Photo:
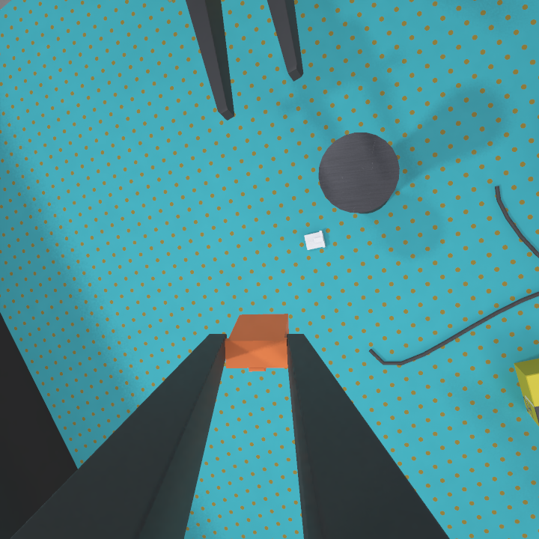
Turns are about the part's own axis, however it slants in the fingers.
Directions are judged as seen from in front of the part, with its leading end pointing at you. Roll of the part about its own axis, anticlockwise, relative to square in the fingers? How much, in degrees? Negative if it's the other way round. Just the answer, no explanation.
-3
